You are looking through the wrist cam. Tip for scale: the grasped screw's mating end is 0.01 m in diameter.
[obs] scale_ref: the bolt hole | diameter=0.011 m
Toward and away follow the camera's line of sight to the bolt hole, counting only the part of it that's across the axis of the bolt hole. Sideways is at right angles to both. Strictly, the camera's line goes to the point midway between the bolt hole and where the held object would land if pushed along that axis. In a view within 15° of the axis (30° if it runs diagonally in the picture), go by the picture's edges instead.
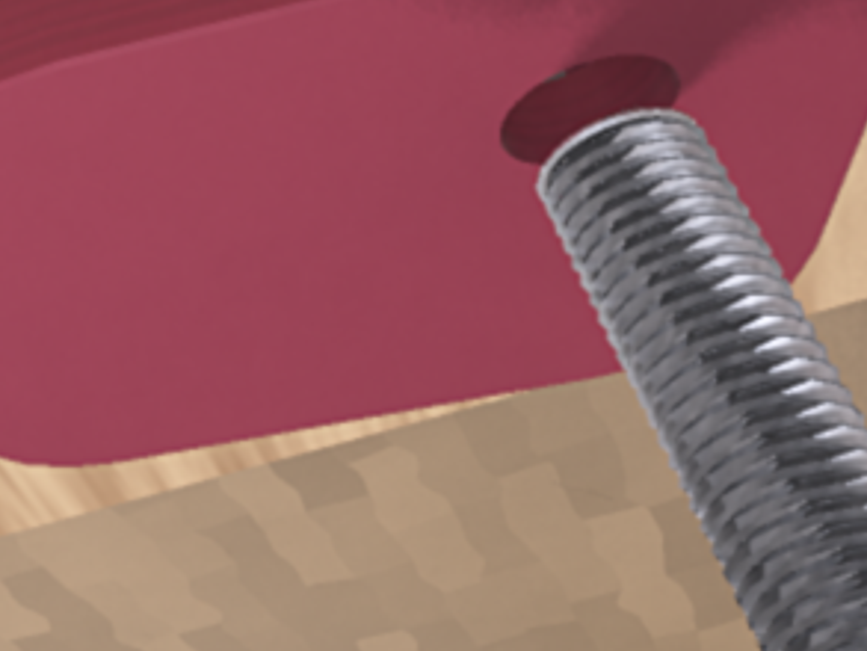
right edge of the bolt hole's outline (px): [678, 75]
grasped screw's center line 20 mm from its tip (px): [741, 397]

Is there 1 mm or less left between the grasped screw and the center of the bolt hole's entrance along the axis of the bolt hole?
no
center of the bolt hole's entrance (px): [588, 112]
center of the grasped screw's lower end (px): [615, 156]
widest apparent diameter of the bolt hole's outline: 190 px
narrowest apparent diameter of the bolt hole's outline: 93 px
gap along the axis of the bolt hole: 4.2 mm

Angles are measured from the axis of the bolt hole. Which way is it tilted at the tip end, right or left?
left

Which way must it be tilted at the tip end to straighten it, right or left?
right
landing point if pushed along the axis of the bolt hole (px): [594, 109]

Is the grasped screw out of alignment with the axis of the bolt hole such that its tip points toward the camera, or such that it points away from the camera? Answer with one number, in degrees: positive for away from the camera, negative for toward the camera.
1.3
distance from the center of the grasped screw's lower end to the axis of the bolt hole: 0.4 mm
